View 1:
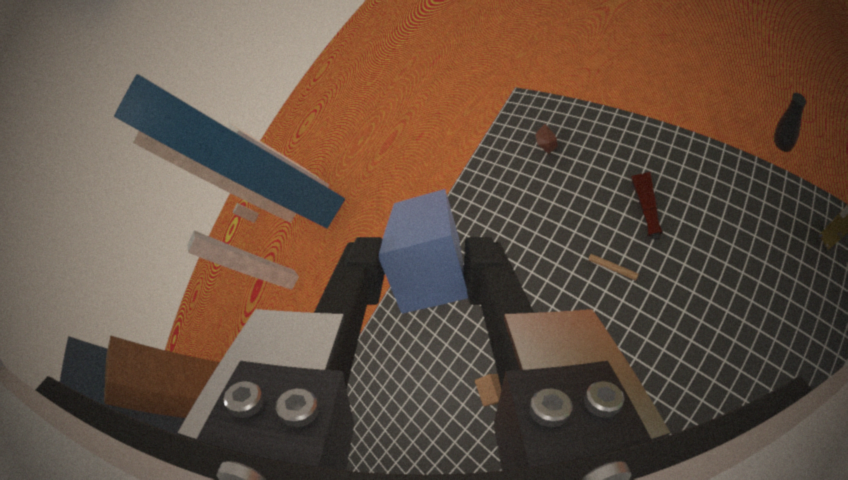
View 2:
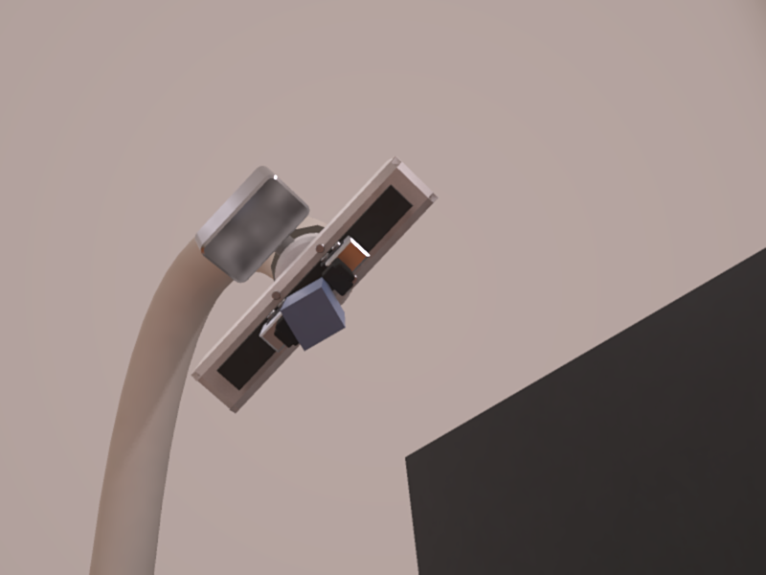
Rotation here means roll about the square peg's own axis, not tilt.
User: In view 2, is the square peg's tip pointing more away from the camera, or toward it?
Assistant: Toward

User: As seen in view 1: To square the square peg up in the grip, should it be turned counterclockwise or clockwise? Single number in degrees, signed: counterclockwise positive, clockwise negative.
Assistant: -17

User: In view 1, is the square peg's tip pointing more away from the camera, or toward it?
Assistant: Away

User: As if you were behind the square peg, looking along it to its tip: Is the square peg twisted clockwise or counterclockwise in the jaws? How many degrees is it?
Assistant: Counterclockwise, 17°

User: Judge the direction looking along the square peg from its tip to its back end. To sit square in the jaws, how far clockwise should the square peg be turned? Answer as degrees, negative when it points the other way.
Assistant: -17
